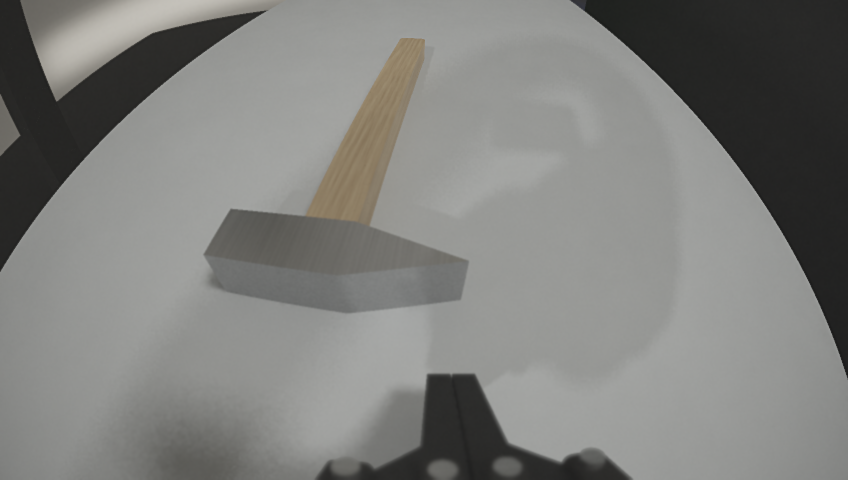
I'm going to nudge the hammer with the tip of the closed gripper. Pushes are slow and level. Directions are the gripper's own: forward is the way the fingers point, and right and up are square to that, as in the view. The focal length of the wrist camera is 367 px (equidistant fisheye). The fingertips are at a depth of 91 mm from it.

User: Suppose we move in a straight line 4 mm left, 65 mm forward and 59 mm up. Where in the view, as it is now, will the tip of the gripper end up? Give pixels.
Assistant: [431, 182]

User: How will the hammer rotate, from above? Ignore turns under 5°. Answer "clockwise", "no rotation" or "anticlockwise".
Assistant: anticlockwise
